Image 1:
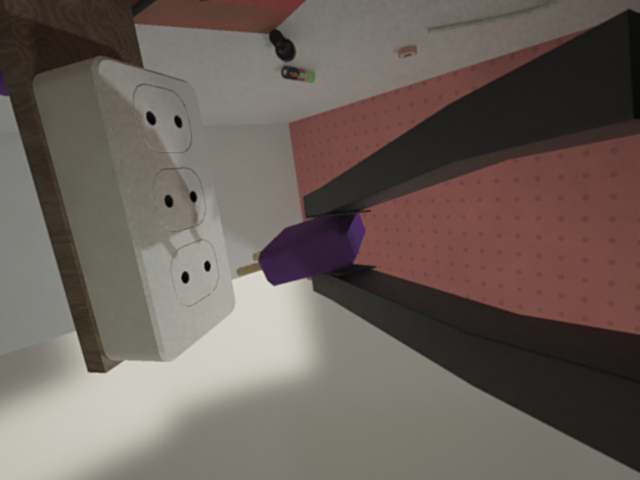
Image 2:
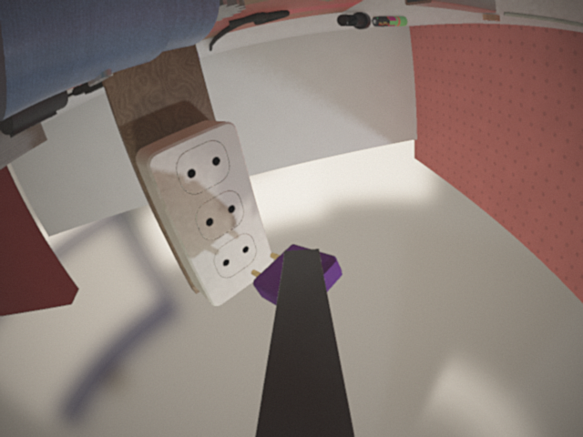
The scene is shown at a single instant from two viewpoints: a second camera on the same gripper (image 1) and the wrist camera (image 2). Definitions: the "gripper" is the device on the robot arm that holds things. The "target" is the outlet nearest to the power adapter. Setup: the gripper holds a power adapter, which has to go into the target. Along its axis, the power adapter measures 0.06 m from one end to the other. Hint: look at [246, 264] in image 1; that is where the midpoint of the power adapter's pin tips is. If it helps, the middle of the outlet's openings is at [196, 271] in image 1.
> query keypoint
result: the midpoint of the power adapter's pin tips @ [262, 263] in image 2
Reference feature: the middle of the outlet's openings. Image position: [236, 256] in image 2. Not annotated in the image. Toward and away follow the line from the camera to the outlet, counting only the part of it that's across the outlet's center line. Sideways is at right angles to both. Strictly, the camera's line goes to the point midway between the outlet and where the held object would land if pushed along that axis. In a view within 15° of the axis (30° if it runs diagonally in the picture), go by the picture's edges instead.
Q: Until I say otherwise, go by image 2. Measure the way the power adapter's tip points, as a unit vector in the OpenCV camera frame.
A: [-0.62, -0.12, 0.78]
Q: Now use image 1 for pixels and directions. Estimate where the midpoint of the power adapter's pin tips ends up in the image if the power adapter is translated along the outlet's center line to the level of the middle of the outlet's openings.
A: [205, 266]
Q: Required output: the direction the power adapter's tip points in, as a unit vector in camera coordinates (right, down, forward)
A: [-0.90, 0.27, 0.33]
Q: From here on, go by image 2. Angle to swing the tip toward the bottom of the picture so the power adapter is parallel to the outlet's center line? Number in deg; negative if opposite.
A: -5
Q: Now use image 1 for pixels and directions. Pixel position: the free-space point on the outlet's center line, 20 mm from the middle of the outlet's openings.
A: [231, 269]
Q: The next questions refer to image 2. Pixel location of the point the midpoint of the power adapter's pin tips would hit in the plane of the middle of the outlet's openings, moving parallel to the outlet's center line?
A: [243, 250]
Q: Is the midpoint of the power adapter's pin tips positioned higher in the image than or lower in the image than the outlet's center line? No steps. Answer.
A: Higher
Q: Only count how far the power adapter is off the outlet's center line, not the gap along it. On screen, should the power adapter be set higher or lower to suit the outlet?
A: lower
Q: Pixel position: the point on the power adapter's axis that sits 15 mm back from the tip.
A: [274, 268]
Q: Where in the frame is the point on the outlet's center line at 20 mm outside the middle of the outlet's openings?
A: [250, 266]
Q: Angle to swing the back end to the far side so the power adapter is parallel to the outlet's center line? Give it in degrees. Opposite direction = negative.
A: 10
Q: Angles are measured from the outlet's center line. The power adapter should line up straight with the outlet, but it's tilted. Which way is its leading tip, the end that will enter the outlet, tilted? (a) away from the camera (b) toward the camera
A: a
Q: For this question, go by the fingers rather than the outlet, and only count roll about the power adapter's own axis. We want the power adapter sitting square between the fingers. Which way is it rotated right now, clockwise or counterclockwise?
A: Right now it's rotated counterclockwise, by 16°.
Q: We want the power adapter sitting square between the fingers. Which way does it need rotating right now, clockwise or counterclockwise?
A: It needs rotating clockwise, by 16°.
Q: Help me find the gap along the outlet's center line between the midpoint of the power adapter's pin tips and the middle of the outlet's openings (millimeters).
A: 24.8
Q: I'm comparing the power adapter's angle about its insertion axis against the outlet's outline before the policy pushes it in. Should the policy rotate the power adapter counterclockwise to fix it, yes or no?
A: No.
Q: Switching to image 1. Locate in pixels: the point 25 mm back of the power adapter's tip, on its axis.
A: [289, 252]
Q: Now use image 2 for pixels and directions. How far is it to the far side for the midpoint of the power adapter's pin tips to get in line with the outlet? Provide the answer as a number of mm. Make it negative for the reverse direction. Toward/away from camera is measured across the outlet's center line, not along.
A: -3.3
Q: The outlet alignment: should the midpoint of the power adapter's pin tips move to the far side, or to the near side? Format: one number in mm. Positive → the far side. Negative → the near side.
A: -3.3
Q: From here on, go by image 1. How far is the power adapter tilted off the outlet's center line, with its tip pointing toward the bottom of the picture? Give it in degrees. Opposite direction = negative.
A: 11
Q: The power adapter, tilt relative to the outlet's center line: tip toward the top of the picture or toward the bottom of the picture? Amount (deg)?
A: 11° down
